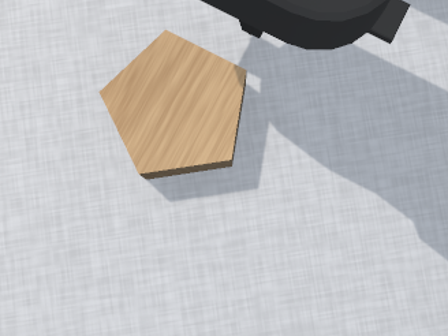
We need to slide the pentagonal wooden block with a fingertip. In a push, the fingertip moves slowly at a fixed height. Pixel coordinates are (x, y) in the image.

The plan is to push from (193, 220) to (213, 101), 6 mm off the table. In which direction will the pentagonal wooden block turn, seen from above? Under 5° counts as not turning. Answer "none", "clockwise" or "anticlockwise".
anticlockwise
